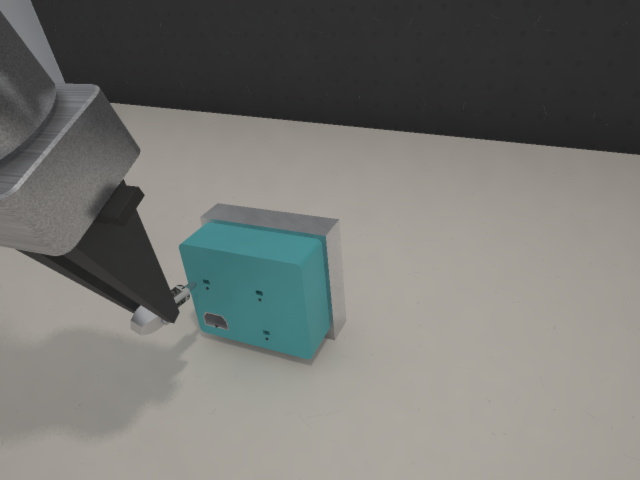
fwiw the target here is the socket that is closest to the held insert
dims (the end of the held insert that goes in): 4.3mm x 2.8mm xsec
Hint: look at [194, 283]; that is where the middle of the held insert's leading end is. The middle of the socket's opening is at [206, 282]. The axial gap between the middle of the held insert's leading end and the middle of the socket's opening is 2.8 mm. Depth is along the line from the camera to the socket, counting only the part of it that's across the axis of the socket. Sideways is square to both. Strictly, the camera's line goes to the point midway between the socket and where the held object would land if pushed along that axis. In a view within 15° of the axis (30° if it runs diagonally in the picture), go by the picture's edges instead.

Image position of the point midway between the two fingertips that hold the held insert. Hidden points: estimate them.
[159, 314]
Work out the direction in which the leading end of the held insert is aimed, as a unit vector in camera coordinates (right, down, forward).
[0.46, -0.43, 0.78]
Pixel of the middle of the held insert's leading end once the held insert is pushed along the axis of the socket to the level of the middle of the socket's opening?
[197, 280]
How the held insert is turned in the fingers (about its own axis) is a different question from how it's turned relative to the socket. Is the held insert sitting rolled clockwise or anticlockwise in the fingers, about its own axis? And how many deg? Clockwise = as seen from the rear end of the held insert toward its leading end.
Hard to tell from this view: somewhere between 49.0° clockwise and 5.0° anticlockwise. A closer look or another angle would help.
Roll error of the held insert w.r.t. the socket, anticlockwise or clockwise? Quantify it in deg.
Can't tell exactly from this view: somewhere between 36.0° clockwise and 18.0° anticlockwise. I'd look again from closer, or from another side.
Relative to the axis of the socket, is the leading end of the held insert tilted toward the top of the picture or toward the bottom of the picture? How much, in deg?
Down, 5.0°
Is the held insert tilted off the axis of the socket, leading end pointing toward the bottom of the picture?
Yes
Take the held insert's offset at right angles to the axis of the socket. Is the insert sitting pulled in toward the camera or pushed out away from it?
Pushed out away from the camera, 5 mm.
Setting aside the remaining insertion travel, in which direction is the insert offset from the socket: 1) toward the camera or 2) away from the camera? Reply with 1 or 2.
2
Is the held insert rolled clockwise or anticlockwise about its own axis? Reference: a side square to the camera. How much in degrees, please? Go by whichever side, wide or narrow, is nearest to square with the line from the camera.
Unclear from this view: probably between 18.0° anticlockwise and 73.0° anticlockwise. A closer look or another angle would help.
